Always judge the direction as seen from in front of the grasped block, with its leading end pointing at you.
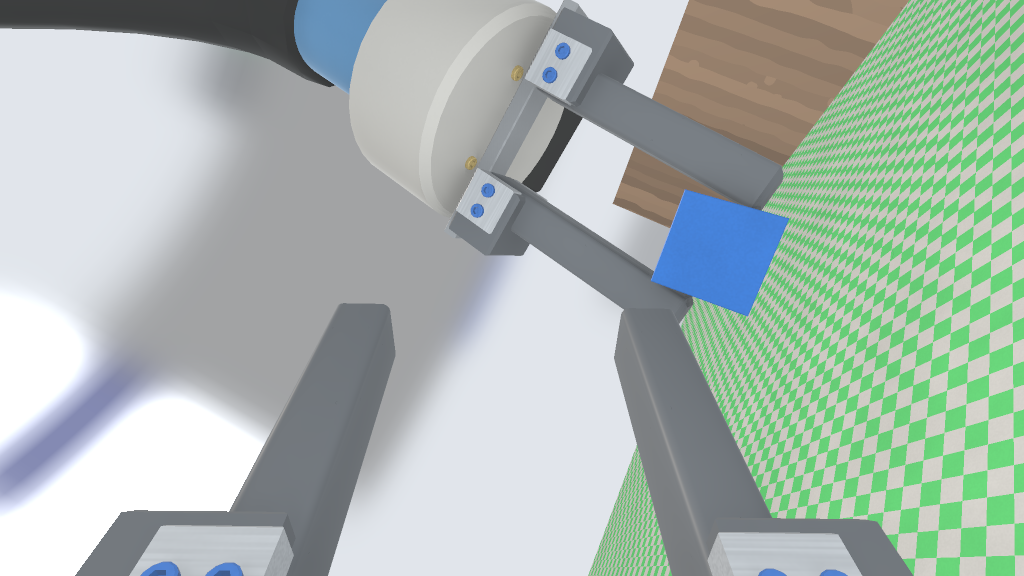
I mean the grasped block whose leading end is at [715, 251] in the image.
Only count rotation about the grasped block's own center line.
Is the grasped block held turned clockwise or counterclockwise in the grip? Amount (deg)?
14° counterclockwise

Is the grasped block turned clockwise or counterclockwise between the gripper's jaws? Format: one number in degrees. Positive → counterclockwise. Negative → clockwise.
14
